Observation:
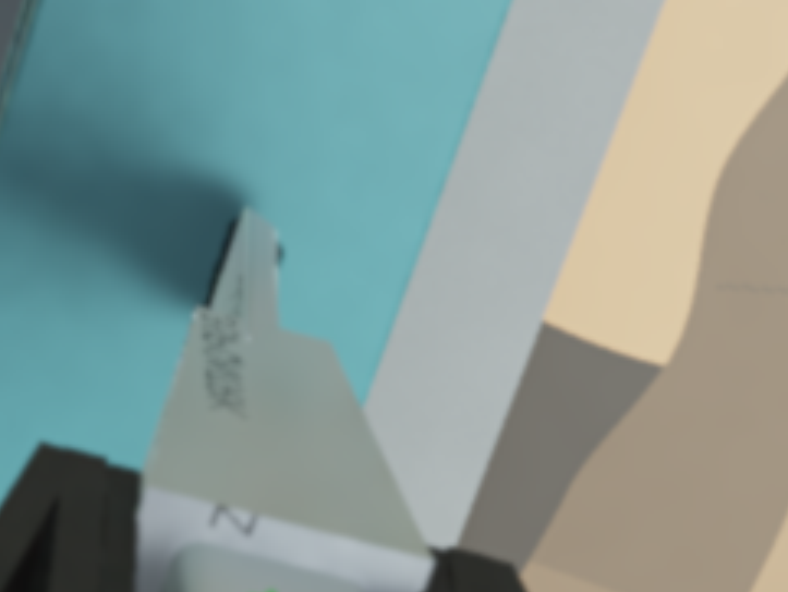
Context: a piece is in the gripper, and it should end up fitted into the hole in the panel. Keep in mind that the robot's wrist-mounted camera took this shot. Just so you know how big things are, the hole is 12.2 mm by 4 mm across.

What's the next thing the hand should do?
Move the piece 3.2 mm to the far side. Then slide it straight in.

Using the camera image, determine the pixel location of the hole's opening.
(236, 299)

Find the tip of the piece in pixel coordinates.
(240, 275)

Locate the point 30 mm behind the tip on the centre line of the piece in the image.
(242, 533)

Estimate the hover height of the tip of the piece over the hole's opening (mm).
2.4 mm

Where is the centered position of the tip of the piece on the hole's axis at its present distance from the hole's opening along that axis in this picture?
(236, 317)

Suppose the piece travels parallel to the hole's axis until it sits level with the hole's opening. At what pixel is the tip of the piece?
(240, 258)
